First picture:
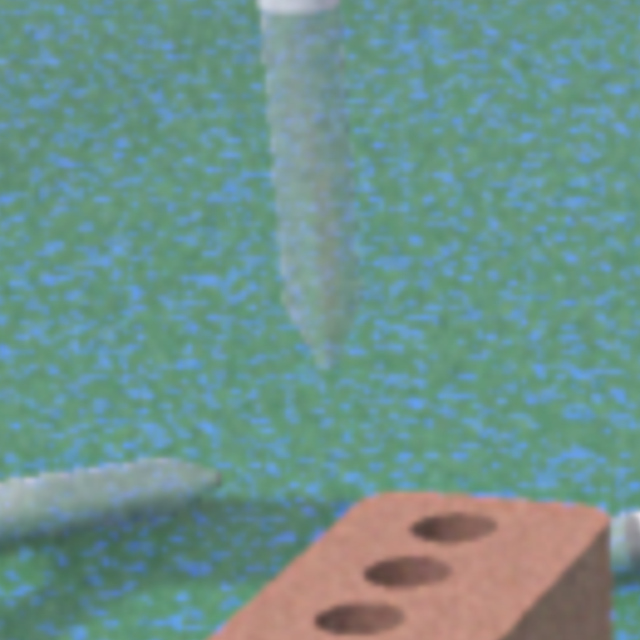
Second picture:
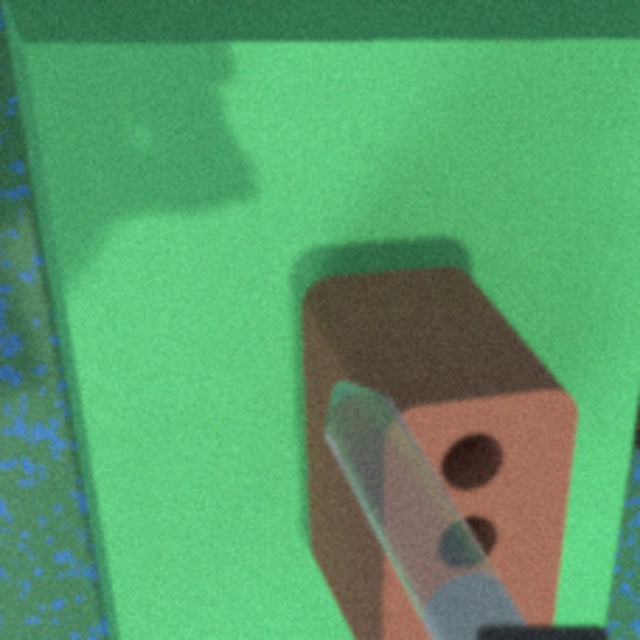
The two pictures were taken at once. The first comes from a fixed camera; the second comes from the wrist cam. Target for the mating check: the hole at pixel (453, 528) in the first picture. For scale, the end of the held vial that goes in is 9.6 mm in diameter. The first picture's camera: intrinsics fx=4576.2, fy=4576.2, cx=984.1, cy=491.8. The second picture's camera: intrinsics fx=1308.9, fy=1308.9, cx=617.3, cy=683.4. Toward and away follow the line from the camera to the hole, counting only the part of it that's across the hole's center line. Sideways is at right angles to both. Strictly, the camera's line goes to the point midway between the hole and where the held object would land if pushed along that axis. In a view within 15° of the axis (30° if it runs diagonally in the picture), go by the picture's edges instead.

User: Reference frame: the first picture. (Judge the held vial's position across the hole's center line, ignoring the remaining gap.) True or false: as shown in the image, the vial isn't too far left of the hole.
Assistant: False

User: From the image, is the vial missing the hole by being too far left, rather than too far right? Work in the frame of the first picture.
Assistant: Yes

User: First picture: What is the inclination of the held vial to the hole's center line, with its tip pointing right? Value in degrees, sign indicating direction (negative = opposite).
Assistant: 1

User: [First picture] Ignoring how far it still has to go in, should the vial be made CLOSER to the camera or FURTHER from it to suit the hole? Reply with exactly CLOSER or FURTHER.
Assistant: CLOSER
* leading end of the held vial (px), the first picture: [328, 365]
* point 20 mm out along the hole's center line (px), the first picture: [445, 369]
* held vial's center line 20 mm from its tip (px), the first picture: [316, 211]
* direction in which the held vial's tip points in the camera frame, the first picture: [0.02, 0.93, 0.36]
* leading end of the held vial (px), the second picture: [342, 389]
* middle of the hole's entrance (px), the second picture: [472, 462]
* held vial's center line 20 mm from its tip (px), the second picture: [390, 474]
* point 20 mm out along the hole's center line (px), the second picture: [522, 534]
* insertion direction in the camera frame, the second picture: [-0.43, -0.63, 0.64]
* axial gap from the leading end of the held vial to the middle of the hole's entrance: 11.7 mm
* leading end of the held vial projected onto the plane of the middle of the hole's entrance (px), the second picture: [317, 348]
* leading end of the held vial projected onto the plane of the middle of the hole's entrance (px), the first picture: [333, 453]

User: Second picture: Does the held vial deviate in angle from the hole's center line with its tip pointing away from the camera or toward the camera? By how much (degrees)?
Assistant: 1 degree toward

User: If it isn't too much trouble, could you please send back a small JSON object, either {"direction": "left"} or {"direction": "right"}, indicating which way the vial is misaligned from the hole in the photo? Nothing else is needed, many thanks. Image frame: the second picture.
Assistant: {"direction": "left"}
